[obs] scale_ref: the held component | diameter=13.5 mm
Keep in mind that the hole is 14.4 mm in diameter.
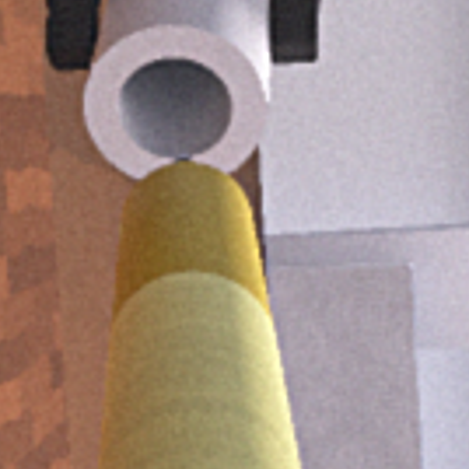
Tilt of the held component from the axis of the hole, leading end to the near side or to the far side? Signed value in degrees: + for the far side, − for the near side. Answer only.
16
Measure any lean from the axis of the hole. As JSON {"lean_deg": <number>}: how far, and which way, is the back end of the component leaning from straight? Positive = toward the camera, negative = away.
{"lean_deg": 16}
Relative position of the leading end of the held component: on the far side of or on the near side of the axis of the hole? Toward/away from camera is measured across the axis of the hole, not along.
far side
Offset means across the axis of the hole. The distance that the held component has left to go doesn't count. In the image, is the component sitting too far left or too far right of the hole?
Right
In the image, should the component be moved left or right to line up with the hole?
Left
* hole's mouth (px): (174,109)
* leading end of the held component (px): (182,160)
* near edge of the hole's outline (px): (181,57)
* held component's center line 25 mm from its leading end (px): (186,226)
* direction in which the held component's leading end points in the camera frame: [0.08, -0.35, 0.93]
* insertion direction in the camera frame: [0.14, -0.58, 0.80]
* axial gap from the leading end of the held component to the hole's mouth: 10.5 mm
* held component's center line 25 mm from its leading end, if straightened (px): (167,283)
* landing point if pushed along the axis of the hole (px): (188,117)
